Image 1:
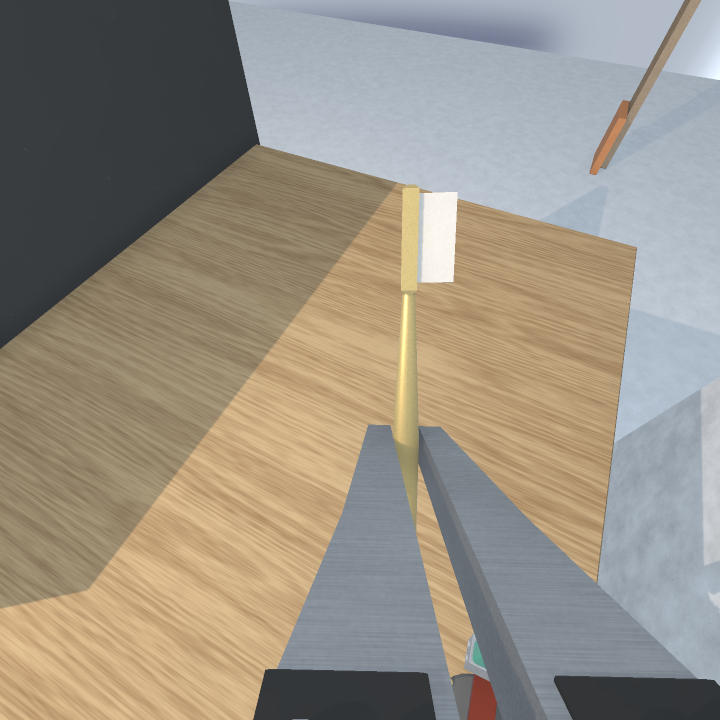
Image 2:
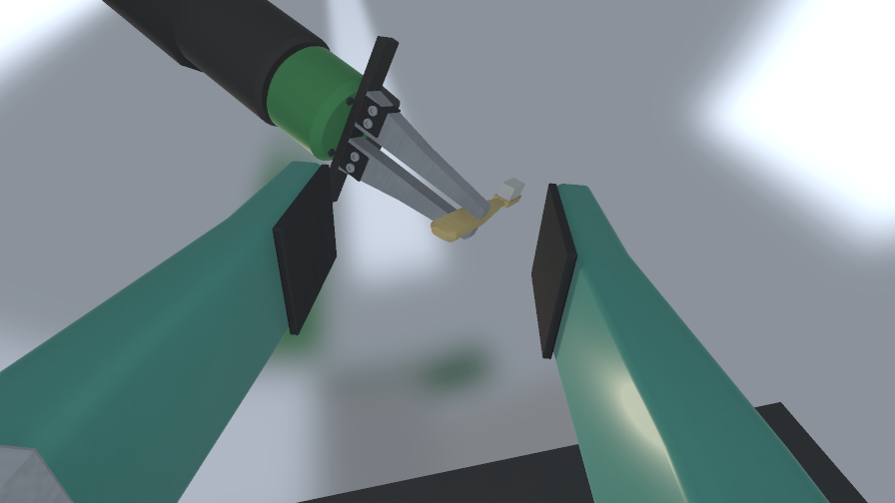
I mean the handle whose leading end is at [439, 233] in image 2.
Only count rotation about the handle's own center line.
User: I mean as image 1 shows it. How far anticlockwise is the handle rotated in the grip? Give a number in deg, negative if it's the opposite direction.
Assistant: -8
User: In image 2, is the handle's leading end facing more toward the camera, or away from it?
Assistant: toward
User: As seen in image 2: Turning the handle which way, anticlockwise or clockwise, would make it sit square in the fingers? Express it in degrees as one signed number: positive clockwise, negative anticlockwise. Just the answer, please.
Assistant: 8
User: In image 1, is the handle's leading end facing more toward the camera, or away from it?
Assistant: away
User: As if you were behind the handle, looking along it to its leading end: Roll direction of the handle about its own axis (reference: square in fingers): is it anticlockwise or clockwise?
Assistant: clockwise
